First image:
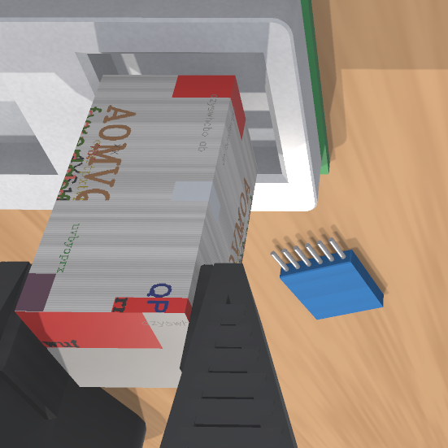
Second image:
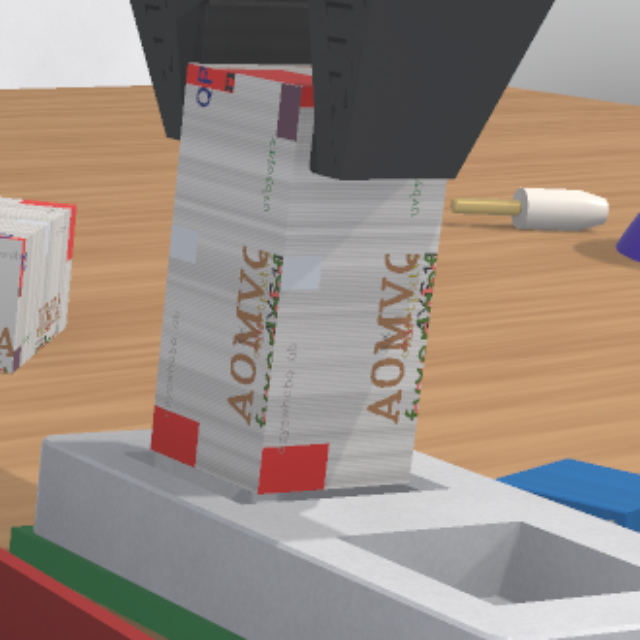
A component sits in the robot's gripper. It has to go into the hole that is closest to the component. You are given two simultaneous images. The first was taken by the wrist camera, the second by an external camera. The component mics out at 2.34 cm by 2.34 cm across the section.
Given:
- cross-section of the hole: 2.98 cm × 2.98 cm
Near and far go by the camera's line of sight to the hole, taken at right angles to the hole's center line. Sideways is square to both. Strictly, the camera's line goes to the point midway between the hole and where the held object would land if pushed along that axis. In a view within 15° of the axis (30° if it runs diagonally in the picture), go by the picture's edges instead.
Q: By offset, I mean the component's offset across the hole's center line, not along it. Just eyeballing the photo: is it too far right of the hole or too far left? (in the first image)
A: It's too far left.

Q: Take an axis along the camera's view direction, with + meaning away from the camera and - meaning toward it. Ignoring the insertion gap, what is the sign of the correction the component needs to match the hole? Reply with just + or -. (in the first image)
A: -

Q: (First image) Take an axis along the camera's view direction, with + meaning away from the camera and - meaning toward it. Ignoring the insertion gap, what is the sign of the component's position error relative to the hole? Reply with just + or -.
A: +
